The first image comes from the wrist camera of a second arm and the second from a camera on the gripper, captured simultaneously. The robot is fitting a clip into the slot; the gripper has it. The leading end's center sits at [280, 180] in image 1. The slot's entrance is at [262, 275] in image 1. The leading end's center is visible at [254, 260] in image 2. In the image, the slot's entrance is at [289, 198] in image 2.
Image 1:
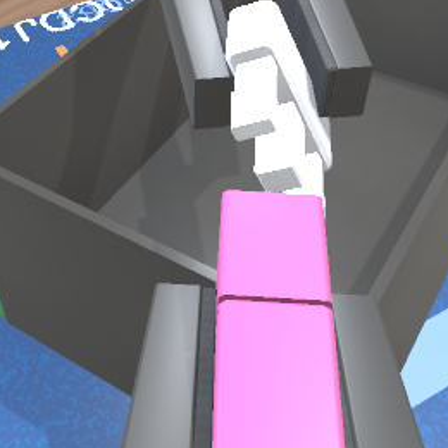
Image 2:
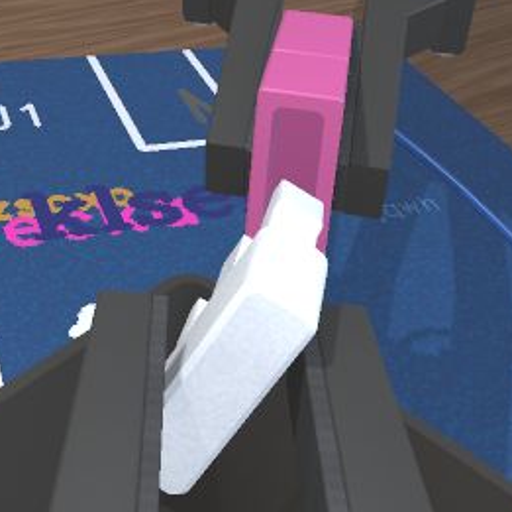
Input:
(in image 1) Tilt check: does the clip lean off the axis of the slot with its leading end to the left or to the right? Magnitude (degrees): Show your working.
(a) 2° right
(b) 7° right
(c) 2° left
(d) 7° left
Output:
Leading end at [280, 180]
30 mm back along its center line: [281, 76]
If it were straight, that would be at [276, 76]
The difference has a component of 5.5 px to the right
At about 4.69 px/mm, that's 5.5 / 4.69 = 1.2 mm
Its rear end leans asin(1.2 / 30) = 2° that way, so its leading end points to the left
So: c
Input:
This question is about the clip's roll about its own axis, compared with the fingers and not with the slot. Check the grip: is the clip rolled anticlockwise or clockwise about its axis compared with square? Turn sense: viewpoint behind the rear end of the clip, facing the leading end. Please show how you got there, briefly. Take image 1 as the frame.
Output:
Across its leading end, its midline runs from [260, 185] to [299, 176]
Square in the fingers, that would run from [259, 179] to [300, 182]
So it's rolled about 25° clockwise
So: Clockwise
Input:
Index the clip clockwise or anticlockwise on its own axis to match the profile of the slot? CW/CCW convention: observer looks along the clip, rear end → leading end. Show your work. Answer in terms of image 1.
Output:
Across its leading end, its midline runs from [260, 185] to [299, 176]
Matched to the slot, that would run from [259, 179] to [300, 182]
So it's rolled about 25° clockwise
So: Anticlockwise
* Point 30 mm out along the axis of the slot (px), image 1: [260, 145]
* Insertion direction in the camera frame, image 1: [-0.06, 0.64, -0.77]
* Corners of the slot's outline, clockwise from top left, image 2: [273, 105], [325, 112], [304, 285], [256, 277]
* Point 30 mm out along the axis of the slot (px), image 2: [269, 298]
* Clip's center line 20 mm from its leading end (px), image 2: [230, 339]
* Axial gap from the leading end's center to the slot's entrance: 21.0 mm
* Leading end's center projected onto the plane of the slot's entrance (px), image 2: [270, 194]
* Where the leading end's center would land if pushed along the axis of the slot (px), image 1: [283, 275]
